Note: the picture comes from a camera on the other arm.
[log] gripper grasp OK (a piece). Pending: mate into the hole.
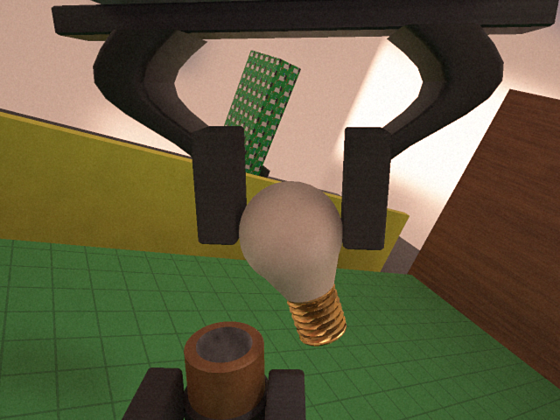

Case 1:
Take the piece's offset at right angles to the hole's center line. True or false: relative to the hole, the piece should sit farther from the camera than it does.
False
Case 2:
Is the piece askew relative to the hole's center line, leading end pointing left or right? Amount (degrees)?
Right, 17.3 degrees
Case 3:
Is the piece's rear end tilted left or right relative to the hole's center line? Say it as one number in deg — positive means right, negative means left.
-17.3
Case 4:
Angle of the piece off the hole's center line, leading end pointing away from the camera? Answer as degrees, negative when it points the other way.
-2.7
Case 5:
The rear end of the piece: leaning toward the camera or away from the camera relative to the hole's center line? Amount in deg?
Away, 2.7 degrees
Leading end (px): [323, 331]
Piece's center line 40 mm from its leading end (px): [279, 198]
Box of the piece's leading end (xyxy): [300, 316, 346, 347]
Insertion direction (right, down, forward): [0.00, 0.95, 0.30]
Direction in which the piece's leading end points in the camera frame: [0.30, 0.92, 0.25]
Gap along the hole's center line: 2.1 mm
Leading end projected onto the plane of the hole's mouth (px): [323, 337]
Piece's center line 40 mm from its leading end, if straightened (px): [327, 192]
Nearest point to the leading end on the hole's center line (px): [224, 337]
